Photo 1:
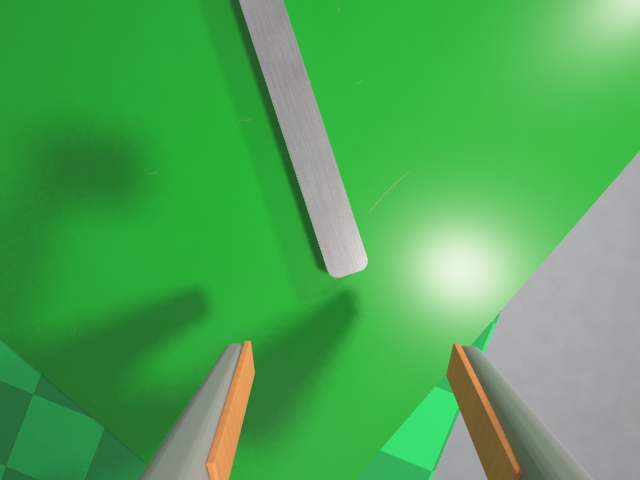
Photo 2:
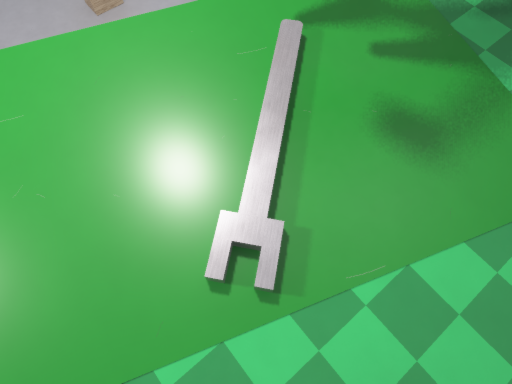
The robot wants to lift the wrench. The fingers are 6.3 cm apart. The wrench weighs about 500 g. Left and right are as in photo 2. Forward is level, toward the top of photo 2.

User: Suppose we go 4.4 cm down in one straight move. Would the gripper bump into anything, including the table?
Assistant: No.
